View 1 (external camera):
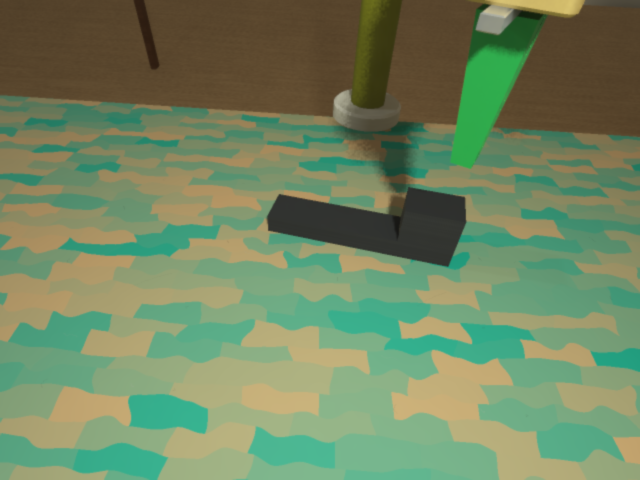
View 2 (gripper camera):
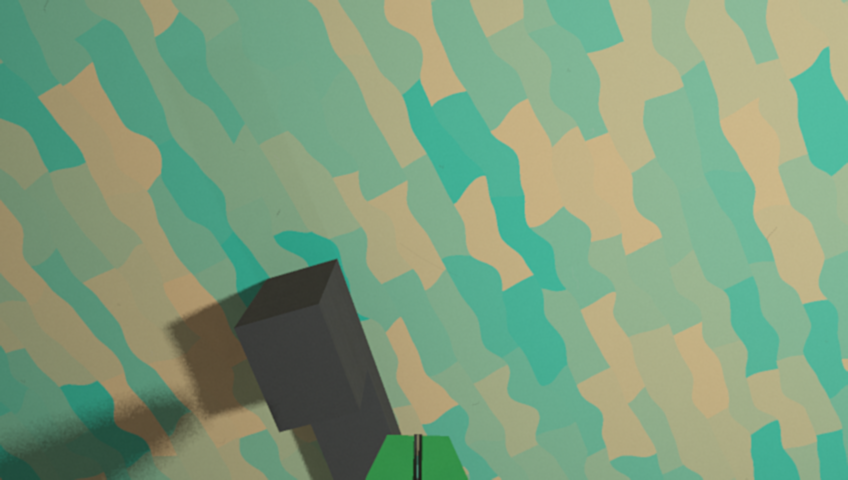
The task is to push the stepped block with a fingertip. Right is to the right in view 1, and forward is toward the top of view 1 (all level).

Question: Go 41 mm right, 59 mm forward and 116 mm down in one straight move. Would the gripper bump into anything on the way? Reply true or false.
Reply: true
